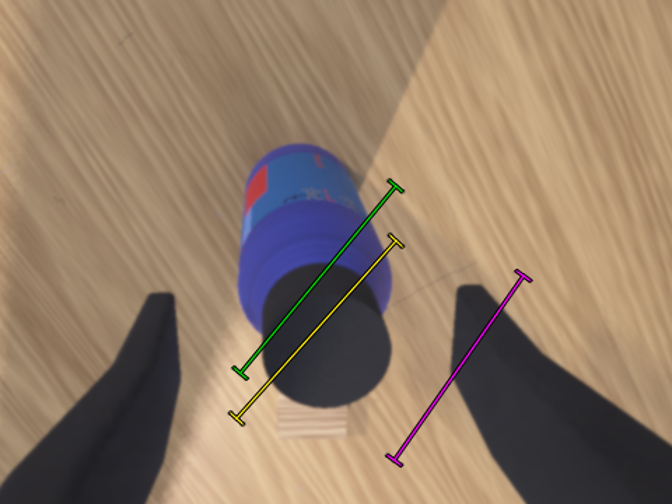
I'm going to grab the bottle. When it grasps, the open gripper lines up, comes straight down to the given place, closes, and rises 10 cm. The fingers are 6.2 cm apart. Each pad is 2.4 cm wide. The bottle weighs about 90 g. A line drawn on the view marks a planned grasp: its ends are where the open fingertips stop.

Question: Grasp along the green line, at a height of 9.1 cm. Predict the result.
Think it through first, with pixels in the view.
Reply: Open fingertips: (240, 373) and (395, 186)
Way in: clear.
The fingers overlap it by 2.3 cm from their tips.
Width at the pads: 3.0 cm
Once gripped, the pads press on it about 15° from head-on.
Weight: about 90 g
Center of mass: (307, 245), 0.4 cm horizontally from the middle of where it's gripped
The pads can hold that.
Answer: It's held firmly, and lifts cleanly.
